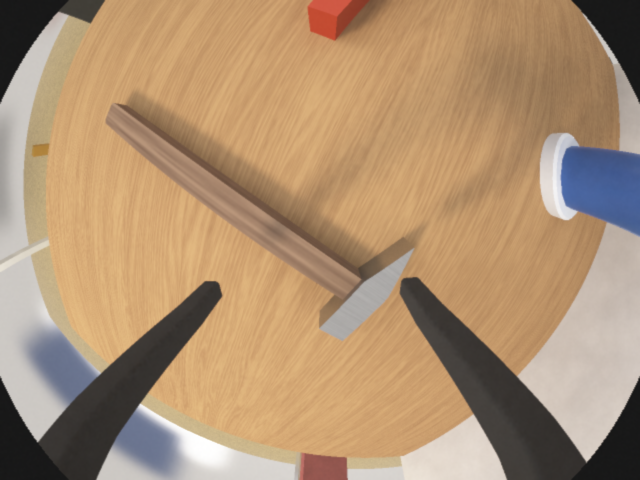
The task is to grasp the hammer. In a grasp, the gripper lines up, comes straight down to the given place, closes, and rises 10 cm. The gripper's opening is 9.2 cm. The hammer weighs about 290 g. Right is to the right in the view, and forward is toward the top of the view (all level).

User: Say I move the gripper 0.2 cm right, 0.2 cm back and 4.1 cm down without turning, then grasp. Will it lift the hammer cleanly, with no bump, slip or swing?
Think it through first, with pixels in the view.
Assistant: Open fingertips: [249, 262] and [384, 258]
Their height above the table: 0.9 cm
Way in: a finger hits the hammer at [391, 273].
Answer: No.
